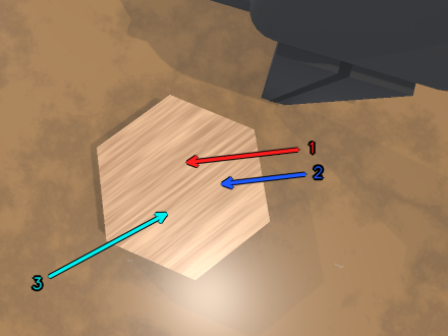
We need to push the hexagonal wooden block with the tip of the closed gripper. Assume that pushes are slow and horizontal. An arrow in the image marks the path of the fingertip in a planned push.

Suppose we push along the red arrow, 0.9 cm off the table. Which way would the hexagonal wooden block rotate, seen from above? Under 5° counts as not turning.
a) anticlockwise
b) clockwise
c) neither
a

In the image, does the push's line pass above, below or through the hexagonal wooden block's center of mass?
Above it

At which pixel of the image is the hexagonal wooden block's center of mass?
[179, 186]
